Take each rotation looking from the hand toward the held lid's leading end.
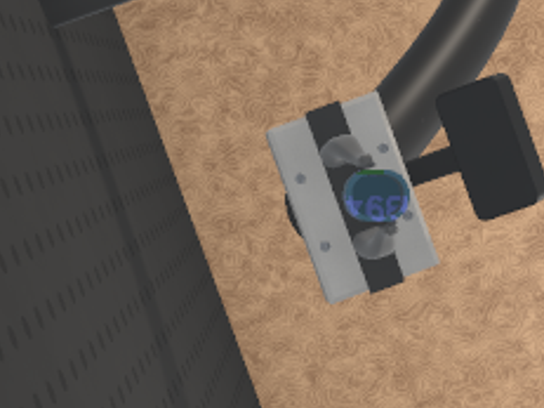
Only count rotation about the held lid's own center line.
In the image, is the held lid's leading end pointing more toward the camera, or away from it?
Toward

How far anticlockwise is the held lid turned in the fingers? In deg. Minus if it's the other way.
21
